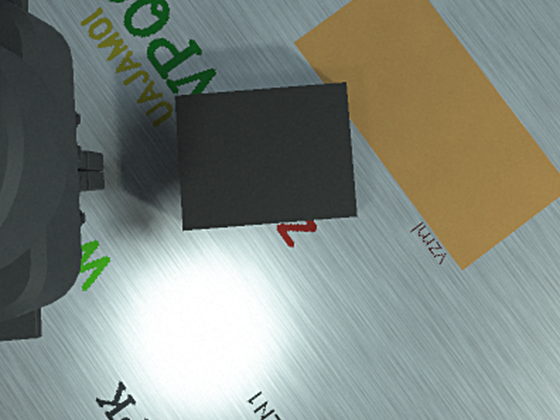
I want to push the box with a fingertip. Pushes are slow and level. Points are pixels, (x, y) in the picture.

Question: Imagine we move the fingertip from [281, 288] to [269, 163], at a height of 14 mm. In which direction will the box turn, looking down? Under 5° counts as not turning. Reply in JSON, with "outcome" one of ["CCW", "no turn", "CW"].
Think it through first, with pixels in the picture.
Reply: In the picture, it goes mostly up.
The center of mass is at [268, 157].
The push's line passes through the center of mass.
Pushing up, through the center of mass, slides it with almost no turn.
Answer: {"outcome": "no turn"}
